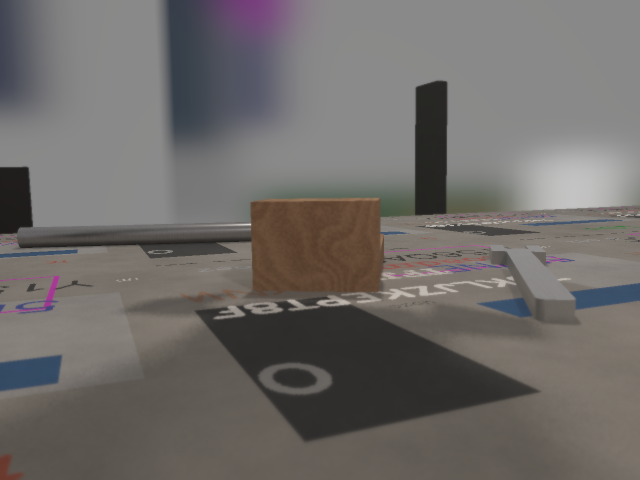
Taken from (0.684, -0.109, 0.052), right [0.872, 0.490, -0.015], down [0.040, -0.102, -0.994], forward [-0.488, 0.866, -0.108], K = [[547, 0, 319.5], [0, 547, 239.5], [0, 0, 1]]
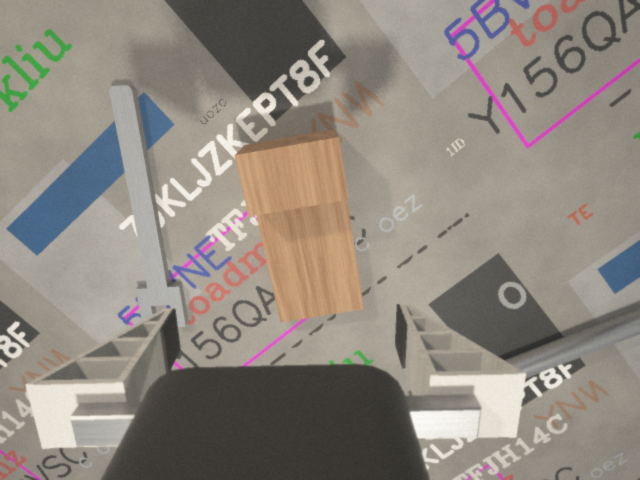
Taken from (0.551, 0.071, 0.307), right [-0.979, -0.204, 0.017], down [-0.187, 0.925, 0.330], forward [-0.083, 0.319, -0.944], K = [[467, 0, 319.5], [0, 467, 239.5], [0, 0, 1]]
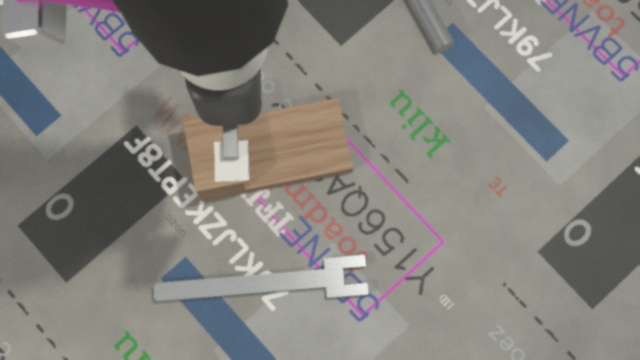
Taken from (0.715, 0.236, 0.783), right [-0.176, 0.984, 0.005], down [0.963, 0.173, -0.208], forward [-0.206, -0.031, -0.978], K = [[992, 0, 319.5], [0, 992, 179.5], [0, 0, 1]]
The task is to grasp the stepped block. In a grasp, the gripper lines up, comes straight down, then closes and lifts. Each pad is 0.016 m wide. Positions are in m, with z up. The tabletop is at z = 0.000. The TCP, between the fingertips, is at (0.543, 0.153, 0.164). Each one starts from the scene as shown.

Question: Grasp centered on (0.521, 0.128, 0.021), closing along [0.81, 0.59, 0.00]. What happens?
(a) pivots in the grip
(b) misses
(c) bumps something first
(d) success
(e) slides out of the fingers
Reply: c

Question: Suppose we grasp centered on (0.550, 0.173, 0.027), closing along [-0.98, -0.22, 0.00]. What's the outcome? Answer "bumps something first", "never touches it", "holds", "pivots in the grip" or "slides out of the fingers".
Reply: never touches it

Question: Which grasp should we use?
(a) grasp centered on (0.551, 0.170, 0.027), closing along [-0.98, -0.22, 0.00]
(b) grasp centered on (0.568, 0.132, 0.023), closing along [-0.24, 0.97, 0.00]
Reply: (b)

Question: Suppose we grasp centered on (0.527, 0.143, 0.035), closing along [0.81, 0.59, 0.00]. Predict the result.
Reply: It slips out as the fingers close.

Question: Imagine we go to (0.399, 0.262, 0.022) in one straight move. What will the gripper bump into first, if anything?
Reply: Nothing

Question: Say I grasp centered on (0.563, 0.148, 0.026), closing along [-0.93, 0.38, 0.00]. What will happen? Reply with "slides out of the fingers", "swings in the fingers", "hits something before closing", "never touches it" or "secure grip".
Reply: slides out of the fingers

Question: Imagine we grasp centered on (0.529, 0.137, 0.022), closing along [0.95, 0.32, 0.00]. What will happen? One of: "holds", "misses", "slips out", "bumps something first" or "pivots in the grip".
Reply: bumps something first

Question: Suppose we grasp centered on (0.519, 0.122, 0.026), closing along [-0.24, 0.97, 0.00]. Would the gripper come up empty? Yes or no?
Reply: No

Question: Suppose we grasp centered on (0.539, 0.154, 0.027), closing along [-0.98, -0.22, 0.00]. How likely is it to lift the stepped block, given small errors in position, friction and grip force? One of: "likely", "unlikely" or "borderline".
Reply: unlikely

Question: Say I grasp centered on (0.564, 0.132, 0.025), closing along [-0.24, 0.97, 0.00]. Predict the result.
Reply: It's held firmly, and lifts cleanly.

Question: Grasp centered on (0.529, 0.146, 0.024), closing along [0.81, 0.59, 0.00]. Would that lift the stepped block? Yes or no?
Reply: No

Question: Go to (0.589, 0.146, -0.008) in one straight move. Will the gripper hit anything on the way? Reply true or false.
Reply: true
